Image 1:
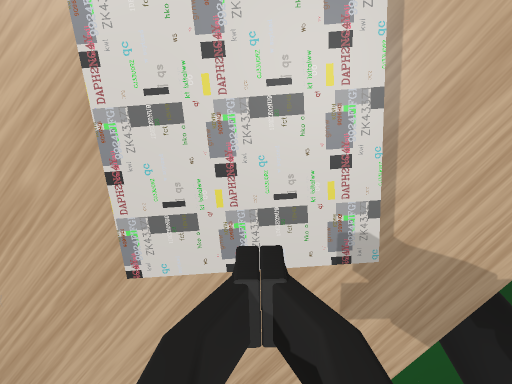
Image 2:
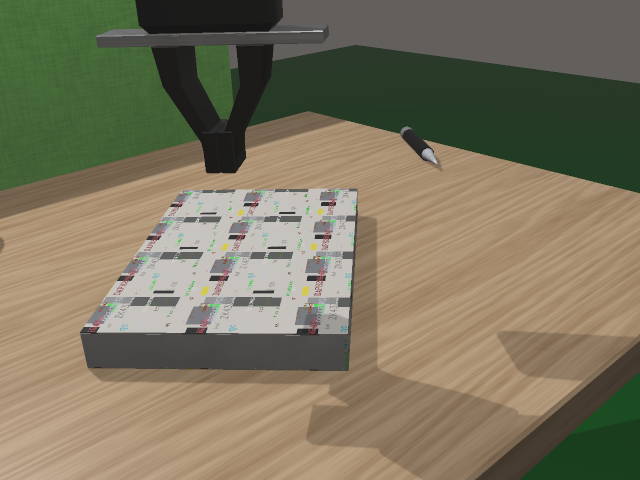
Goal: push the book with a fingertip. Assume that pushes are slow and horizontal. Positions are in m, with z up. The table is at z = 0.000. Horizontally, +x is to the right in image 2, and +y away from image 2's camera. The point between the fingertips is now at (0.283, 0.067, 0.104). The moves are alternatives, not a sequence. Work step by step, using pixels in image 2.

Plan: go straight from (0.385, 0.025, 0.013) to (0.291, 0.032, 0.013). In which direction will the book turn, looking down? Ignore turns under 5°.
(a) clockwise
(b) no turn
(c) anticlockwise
Center of mass: (247, 261)
Path: (417, 339) to (249, 338)
Looking along the push, its line passes 0.098 m left of the center of mass.
Pushing on the left turns it clockwise.
Answer: a

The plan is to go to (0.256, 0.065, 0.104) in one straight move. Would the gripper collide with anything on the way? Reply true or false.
Path of the gripper's tip: (226, 165) to (178, 168)
Height above the table: 0.104 m to 0.104 m
Nothing is in the way.
Answer: false

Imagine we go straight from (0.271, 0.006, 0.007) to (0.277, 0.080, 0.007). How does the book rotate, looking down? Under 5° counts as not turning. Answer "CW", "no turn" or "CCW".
Center of mass: (247, 261)
Path: (207, 376) to (234, 305)
The line of the push goes through the center of mass.
That leaves almost no lever to turn it.
Answer: no turn

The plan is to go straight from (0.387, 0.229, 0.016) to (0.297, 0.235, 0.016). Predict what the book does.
Center of mass: (247, 261)
Path: (387, 199) to (279, 200)
Looking along the push, its line passes 0.105 m right of the center of mass.
Pushing on the right turns it counterclockwise.
Answer: It slides, and turns counterclockwise by about 25° (seen from above).

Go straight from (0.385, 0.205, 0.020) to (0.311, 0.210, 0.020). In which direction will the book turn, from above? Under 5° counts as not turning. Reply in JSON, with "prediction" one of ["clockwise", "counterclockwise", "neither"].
Center of mass: (247, 261)
Path: (388, 206) to (293, 207)
Looking along the push, its line passes 0.081 m right of the center of mass.
Pushing on the right turns it counterclockwise.
Answer: {"prediction": "counterclockwise"}

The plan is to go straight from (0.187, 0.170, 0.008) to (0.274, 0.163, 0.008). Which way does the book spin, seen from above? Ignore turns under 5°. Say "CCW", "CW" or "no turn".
Center of mass: (247, 261)
Path: (128, 247) to (243, 247)
Looking along the push, its line passes 0.032 m left of the center of mass.
Pushing on the left turns it clockwise.
Answer: CW

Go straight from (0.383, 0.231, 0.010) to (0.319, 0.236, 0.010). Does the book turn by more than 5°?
Center of mass: (247, 261)
Path: (383, 205) to (305, 205)
Looking along the push, its line passes 0.107 m right of the center of mass.
Pushing on the right turns it counterclockwise.
Answer: Yes

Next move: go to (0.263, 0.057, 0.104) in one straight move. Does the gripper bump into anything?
Path of the gripper's tip: (226, 165) to (187, 173)
Height above the table: 0.104 m to 0.104 m
Nothing is in the way.
Answer: No.
